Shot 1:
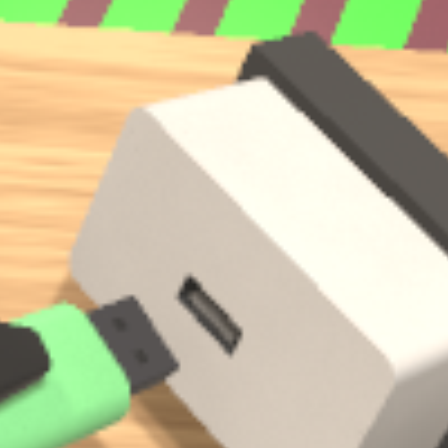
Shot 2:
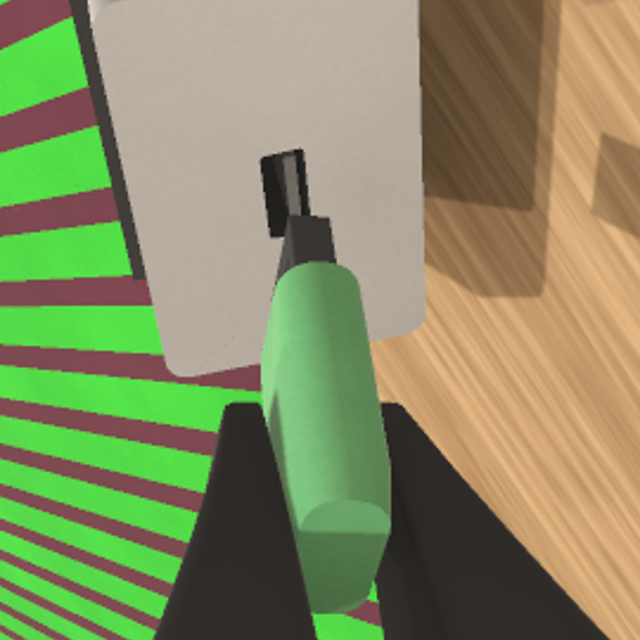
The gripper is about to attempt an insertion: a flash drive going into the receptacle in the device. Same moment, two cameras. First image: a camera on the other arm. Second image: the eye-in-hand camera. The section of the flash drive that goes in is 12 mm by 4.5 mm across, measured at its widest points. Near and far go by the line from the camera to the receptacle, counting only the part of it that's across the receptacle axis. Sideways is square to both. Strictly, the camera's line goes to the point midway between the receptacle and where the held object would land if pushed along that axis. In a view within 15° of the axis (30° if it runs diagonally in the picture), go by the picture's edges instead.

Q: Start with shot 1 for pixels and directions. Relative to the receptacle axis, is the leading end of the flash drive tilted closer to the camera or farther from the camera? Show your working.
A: Leading end at x=148, y=338
20 mm back along its center line: x=46, y=379
If it were straight, that would be at x=32, y=382
The difference has a component of 12.7 px closer to the camera
At about 4.69 px/mm, that's 12.7 / 4.69 = 2.7 mm
Its rear end leans asin(2.7 / 20) = 8° that way, so its leading end points farther from the camera
Final answer: Farther
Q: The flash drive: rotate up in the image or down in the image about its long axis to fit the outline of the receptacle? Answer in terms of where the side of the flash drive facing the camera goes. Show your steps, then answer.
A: Across its leading end, its midline runs from x=125, y=302 to x=172, y=374
Matched to the receptacle, that would run from x=119, y=309 to x=178, y=367
So it's rolled about 15° down in the image
Final answer: Up
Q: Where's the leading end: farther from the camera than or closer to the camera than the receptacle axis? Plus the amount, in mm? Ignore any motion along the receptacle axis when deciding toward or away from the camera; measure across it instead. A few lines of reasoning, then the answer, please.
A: Shot 1: leading end at x=148, y=338, receptacle at x=209, y=314
Shot 2: leading end at x=299, y=258, receptacle at x=286, y=195
Let g be the gap along the axis, d the offset away from shot 1's camera, and s the offset downward in shot 1
s ≈ 0.1 mm
In shot 1 it looks 8.8 mm out along the axis: 0.76 g + 0.65 d = 8.8
In shot 2 it looks -0.5 mm across the axis (right is positive): 0.77 d + 0.64 s = -0.5
Solving: g = 12.2 mm, d = -0.7 mm
Final answer: Closer, 0.7 mm
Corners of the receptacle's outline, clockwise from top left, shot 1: x=188, y=272, x=243, y=332, x=231, y=357, x=176, y=297
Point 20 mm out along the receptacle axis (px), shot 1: x=102, y=355
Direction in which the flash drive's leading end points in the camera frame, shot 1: [0.51, -0.14, 0.85]
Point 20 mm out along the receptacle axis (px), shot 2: x=319, y=306
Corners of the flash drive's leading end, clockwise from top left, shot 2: x=288, y=213, x=330, y=215, x=310, y=302, x=271, y=299
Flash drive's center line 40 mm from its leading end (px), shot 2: x=331, y=517
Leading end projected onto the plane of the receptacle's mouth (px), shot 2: x=280, y=192
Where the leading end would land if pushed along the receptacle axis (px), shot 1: x=213, y=314
